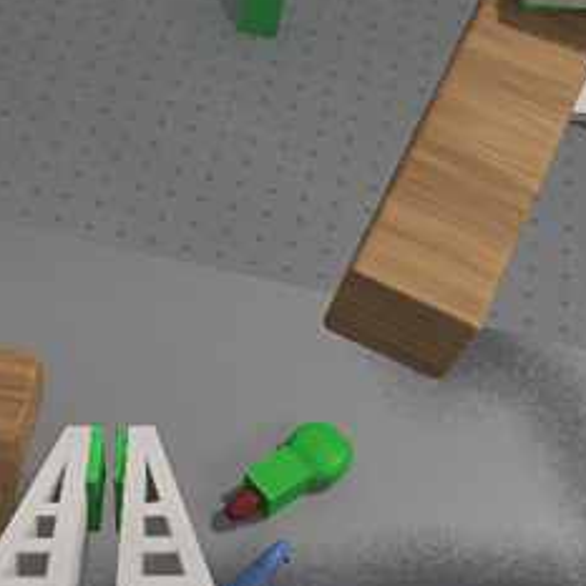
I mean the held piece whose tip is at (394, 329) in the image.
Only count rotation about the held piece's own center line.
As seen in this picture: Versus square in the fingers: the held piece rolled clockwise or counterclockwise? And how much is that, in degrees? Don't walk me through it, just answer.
clockwise, 7 deg

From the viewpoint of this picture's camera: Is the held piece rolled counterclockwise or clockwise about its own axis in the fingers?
clockwise

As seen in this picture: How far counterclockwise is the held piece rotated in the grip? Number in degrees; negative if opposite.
-7

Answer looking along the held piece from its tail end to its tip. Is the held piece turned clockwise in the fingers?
no
